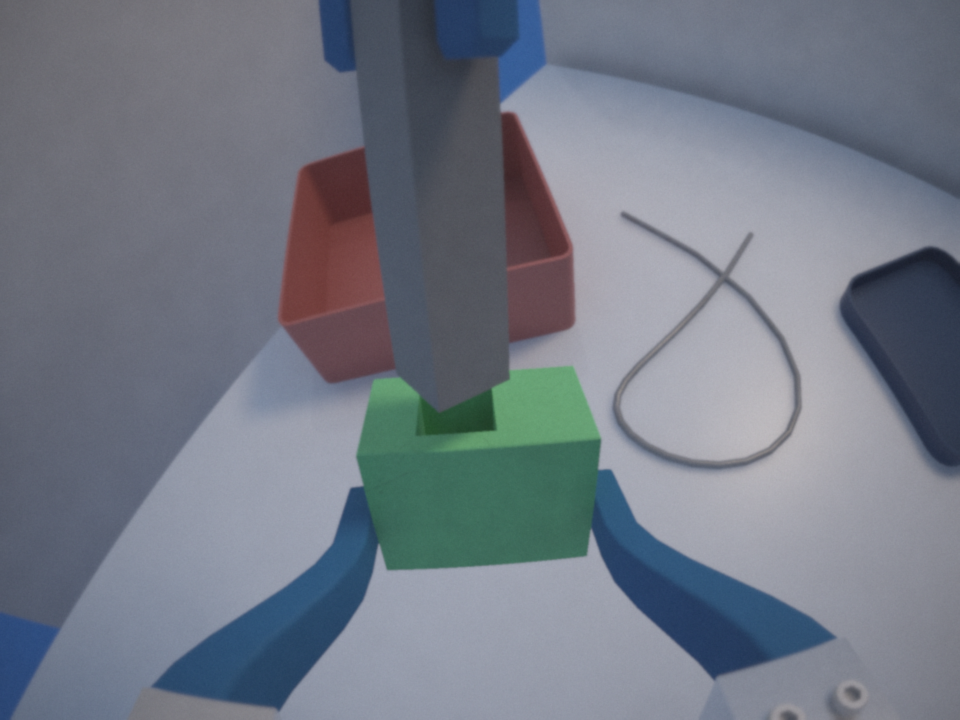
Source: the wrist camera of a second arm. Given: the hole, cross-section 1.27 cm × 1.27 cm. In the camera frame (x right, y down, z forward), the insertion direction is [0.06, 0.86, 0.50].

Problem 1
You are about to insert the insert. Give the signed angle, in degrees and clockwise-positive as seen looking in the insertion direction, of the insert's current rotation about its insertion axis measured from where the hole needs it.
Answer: -33°
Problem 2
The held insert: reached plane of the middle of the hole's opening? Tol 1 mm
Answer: no
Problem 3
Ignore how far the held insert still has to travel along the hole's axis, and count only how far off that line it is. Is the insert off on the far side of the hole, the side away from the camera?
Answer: No
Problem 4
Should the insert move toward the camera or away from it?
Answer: away
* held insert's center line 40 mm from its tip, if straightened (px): (428, 96)
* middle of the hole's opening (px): (455, 410)
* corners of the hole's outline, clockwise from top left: (419, 391), (491, 386), (497, 430), (415, 436)
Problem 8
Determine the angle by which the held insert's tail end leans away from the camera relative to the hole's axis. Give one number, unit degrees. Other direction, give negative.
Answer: -2
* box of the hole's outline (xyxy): [415, 386, 497, 436]
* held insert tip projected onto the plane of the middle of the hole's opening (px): (456, 424)
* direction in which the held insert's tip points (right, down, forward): [0.05, 0.84, 0.54]
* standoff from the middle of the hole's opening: 8.8 mm
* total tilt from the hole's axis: 2°
